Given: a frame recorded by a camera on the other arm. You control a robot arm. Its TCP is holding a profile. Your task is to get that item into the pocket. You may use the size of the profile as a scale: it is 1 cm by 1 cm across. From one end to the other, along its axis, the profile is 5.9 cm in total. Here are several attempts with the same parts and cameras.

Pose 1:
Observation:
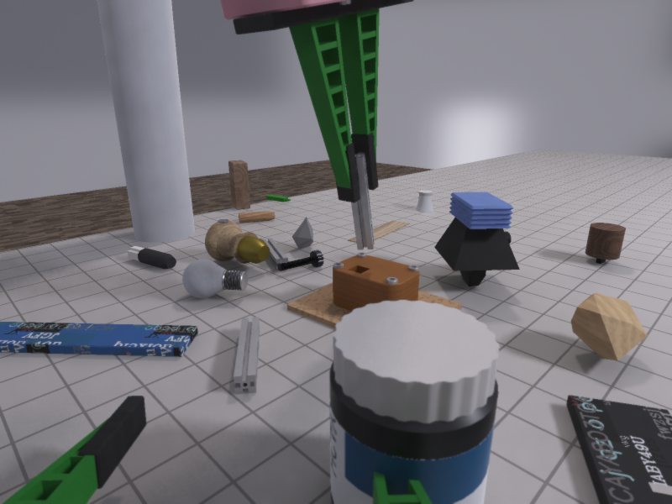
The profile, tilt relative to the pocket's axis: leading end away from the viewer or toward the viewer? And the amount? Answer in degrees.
away, 11°

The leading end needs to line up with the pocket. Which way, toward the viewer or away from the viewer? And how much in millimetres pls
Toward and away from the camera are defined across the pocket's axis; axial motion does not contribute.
toward, 0.5 mm

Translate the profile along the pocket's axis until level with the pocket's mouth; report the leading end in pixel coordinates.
(365, 269)

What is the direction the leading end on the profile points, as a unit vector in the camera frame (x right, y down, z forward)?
[0.14, 0.86, 0.49]

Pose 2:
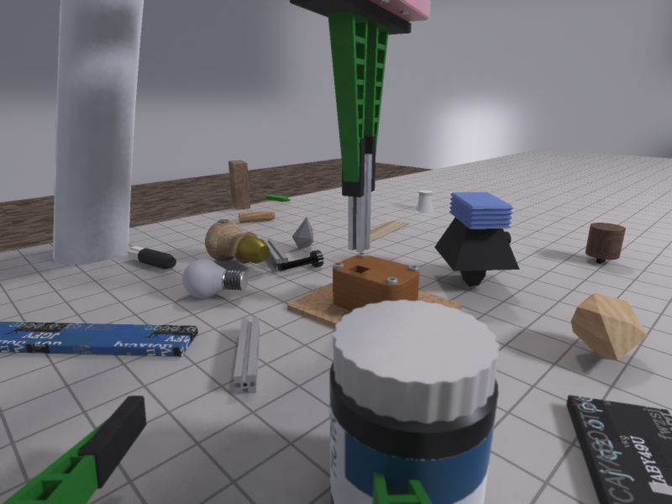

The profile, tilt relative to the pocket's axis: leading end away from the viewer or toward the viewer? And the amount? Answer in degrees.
0°

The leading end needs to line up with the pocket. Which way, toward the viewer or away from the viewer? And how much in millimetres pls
away, 0.1 mm

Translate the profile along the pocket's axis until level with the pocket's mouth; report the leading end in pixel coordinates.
(358, 269)

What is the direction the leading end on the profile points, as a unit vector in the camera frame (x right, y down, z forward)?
[0.00, 0.95, 0.32]

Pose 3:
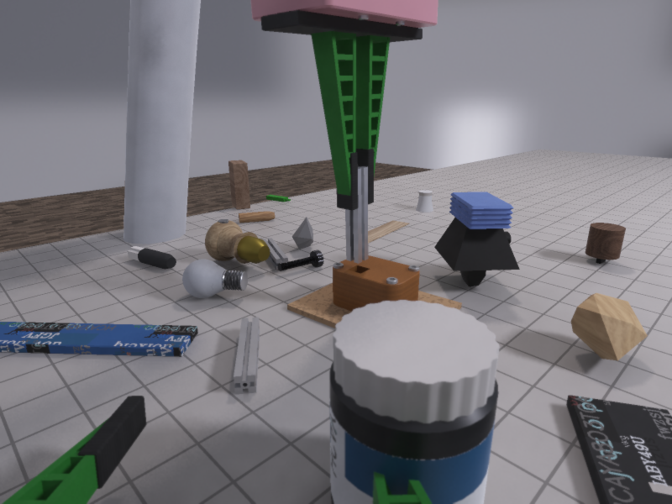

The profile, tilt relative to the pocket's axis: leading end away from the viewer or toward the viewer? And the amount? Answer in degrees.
away, 2°

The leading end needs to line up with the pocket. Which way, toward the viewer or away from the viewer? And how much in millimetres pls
toward, 1.0 mm

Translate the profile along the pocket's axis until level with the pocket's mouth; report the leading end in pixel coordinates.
(357, 268)

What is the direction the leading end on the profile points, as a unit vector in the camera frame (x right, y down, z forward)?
[0.03, 0.93, 0.35]

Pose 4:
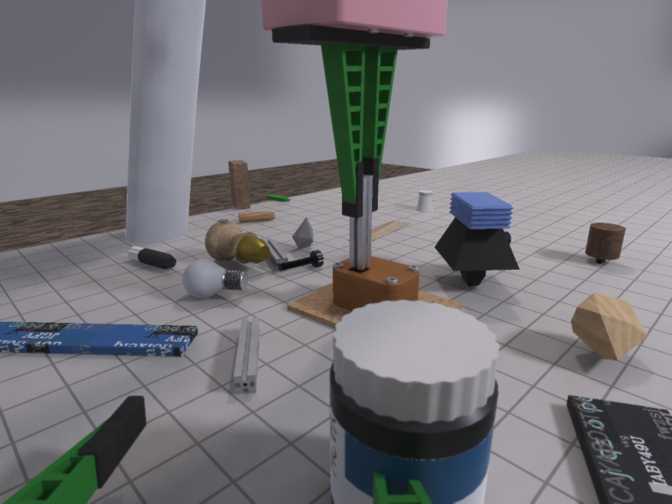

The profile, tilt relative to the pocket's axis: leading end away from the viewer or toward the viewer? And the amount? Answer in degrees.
away, 3°

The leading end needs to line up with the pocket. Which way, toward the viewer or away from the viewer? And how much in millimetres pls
toward, 3.6 mm

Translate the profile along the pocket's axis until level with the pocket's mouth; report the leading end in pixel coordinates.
(360, 267)

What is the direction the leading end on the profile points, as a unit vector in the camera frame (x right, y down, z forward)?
[0.01, 0.93, 0.38]

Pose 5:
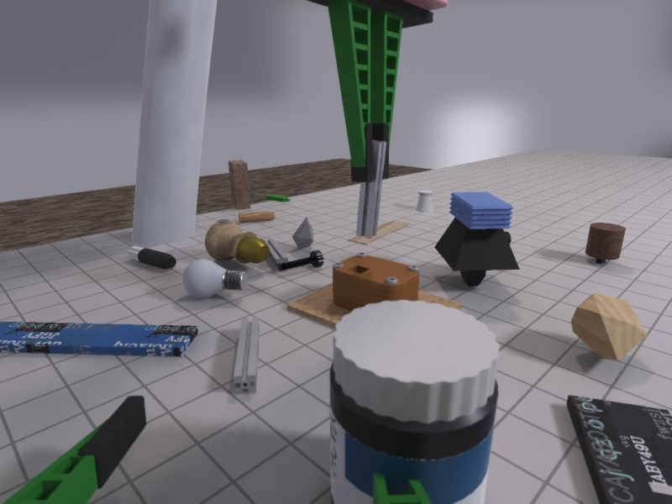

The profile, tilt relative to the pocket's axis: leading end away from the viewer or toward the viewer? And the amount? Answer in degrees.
away, 3°

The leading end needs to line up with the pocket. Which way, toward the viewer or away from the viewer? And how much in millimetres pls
toward, 6.3 mm

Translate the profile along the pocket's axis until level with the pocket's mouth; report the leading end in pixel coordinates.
(365, 265)

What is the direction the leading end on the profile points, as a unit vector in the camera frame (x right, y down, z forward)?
[-0.07, 0.92, 0.38]

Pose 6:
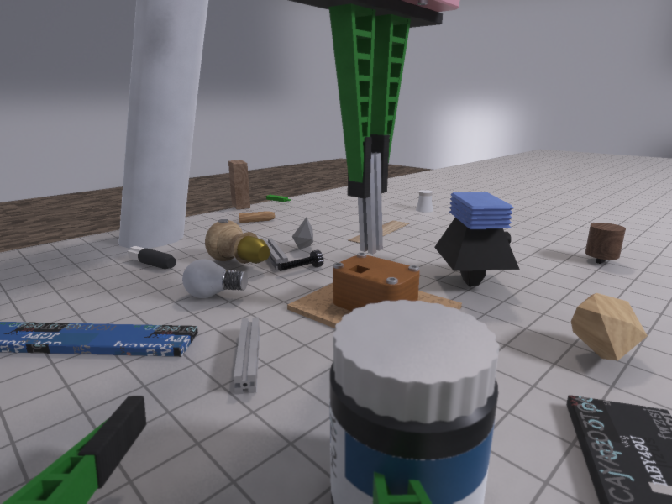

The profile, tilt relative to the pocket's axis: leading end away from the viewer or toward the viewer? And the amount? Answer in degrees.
away, 4°

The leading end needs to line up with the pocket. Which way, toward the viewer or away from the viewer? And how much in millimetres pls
away, 6.7 mm

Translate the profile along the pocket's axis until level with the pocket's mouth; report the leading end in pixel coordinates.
(371, 273)

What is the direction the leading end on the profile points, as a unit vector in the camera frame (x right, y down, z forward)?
[0.06, 0.92, 0.40]

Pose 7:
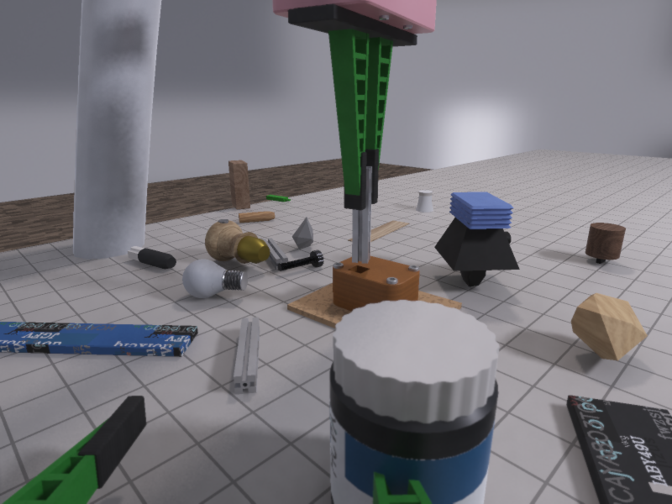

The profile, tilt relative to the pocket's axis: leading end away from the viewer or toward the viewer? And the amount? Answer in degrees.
0°

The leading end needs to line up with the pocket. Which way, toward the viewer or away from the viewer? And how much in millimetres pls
away, 0.1 mm

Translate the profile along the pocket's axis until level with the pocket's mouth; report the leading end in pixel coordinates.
(361, 269)

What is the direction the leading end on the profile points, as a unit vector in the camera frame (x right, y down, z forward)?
[0.01, 0.95, 0.33]

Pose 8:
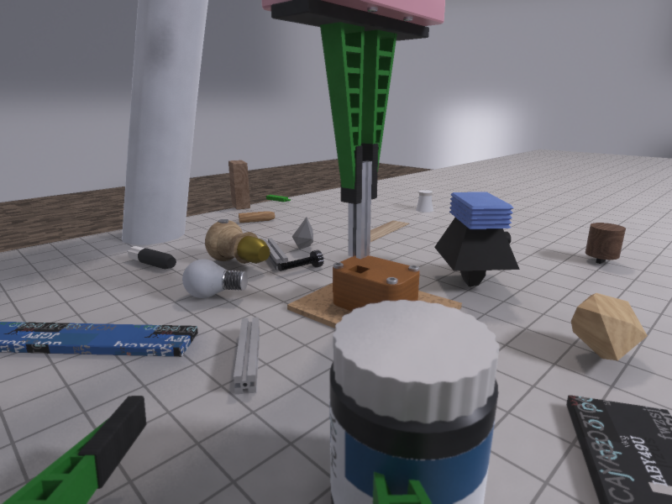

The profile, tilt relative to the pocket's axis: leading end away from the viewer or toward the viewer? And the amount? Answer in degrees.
0°

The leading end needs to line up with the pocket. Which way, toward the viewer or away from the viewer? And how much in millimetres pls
0.0 mm

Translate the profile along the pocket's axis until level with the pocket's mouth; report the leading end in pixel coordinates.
(358, 269)

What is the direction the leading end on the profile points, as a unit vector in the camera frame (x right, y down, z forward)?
[0.01, 0.95, 0.33]
